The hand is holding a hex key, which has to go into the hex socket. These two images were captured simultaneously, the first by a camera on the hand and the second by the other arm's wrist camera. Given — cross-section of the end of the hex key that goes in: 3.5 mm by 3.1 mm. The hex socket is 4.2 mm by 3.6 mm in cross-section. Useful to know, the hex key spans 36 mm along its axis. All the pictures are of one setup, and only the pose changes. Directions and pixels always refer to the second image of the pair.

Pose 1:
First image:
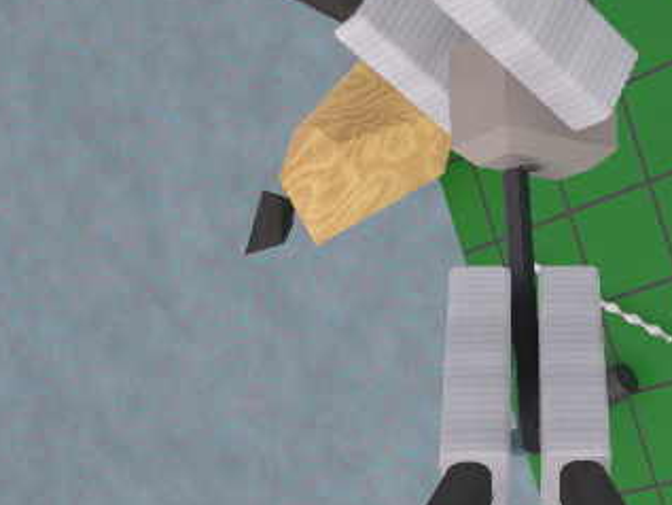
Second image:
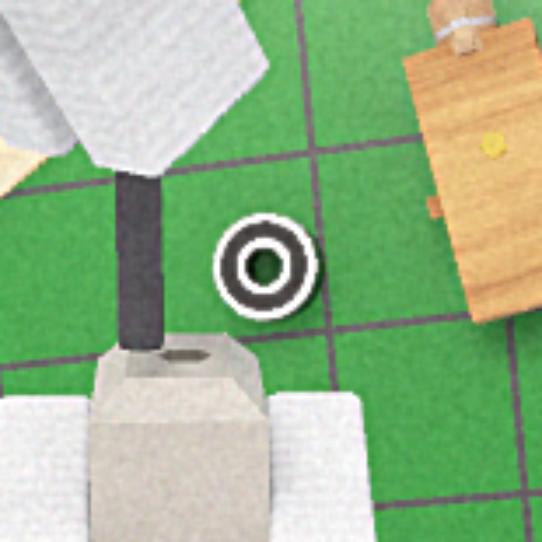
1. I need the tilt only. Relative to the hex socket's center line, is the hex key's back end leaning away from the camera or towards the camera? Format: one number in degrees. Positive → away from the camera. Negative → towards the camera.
3
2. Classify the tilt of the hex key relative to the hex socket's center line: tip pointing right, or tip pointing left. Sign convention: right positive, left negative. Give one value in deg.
0

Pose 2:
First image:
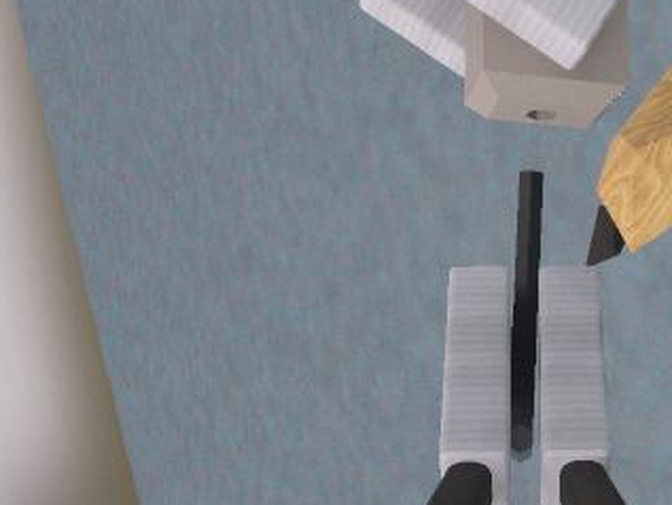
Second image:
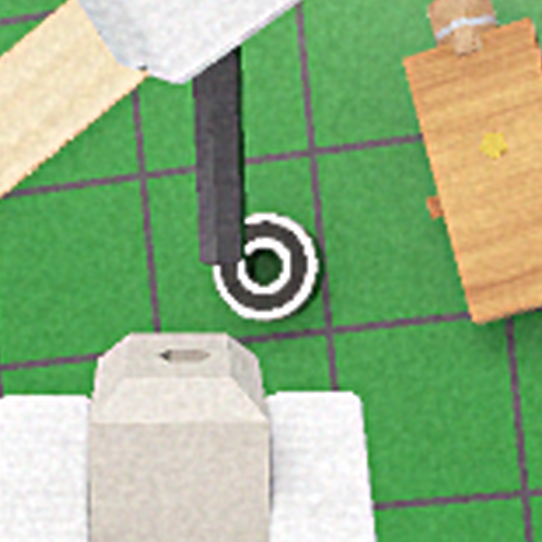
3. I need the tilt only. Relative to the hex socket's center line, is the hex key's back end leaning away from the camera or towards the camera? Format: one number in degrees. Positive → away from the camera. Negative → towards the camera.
-2
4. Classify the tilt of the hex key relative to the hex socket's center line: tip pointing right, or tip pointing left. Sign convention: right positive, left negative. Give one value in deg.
2
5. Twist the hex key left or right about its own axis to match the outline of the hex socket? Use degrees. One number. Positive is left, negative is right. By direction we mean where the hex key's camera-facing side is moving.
13

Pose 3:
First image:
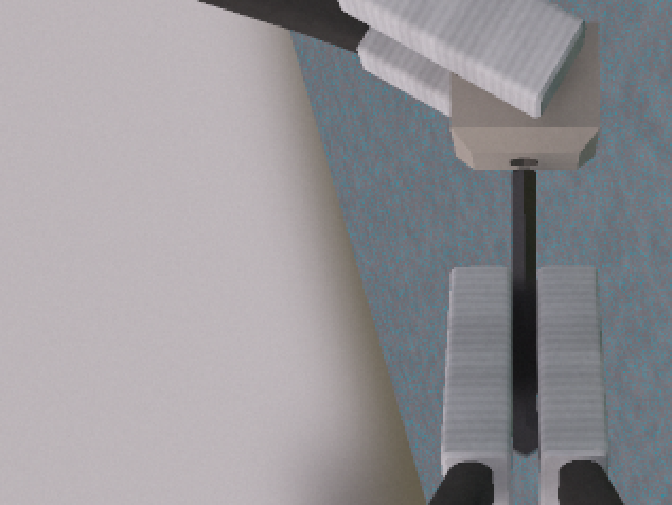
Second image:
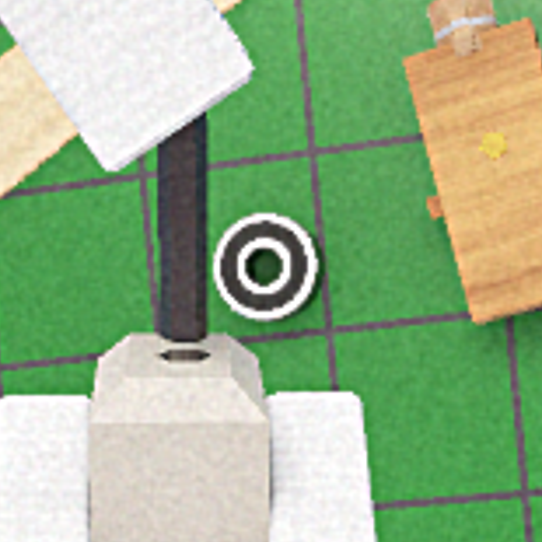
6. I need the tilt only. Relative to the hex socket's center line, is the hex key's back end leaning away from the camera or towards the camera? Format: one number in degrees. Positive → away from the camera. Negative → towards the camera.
0
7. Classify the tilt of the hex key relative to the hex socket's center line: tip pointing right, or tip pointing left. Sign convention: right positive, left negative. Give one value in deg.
0
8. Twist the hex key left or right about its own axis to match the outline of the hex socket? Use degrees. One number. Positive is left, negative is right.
0

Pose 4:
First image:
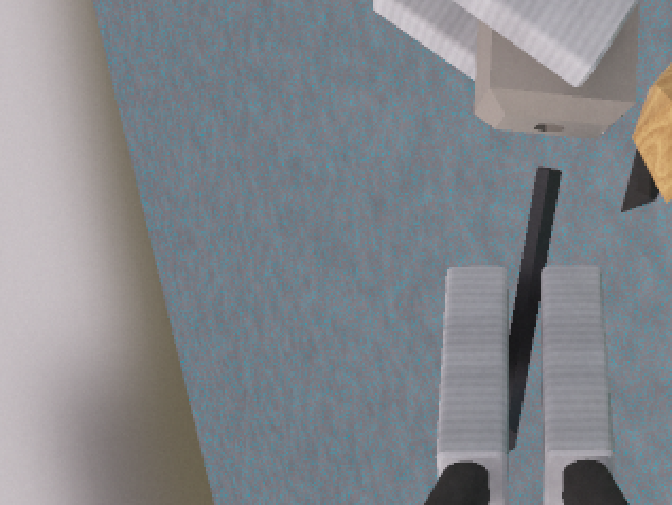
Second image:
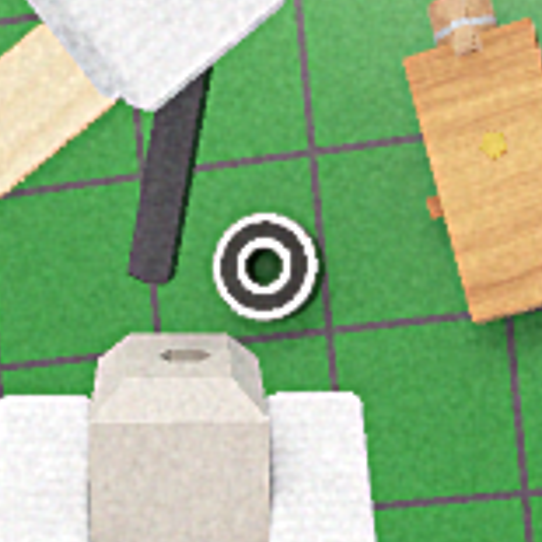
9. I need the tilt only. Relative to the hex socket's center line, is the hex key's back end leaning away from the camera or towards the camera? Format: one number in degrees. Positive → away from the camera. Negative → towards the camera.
-5
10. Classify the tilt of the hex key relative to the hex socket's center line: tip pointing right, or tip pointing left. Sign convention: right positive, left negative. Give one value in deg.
-11
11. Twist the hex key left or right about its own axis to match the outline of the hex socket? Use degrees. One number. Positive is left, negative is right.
11

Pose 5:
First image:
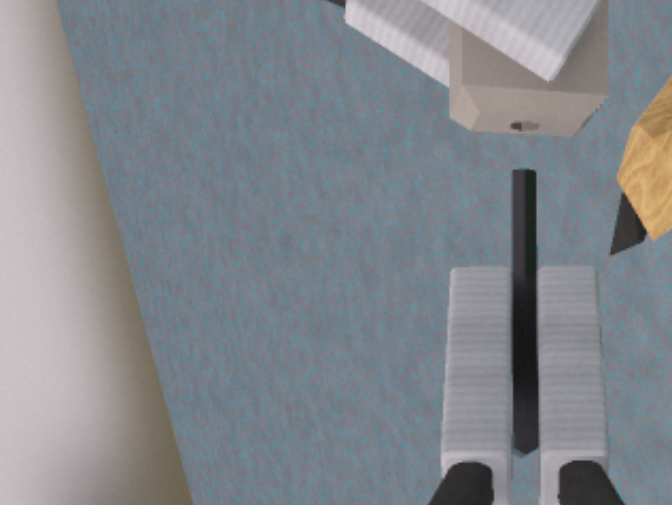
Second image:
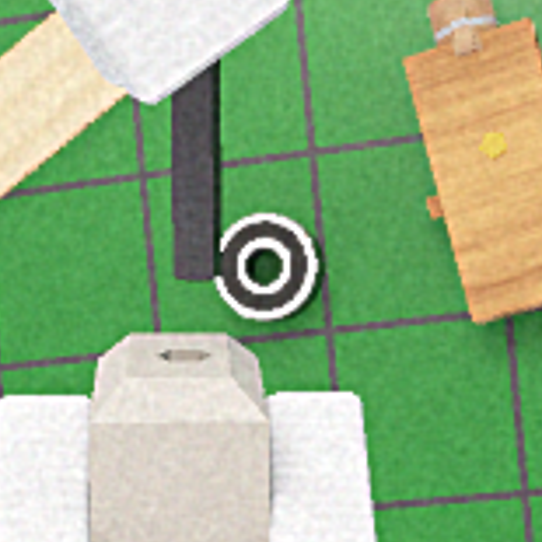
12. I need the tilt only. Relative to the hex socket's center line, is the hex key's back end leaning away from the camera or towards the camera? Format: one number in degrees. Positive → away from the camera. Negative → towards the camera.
0
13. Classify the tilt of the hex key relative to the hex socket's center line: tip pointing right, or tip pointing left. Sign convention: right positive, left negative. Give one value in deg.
0
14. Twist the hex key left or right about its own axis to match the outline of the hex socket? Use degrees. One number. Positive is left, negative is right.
8
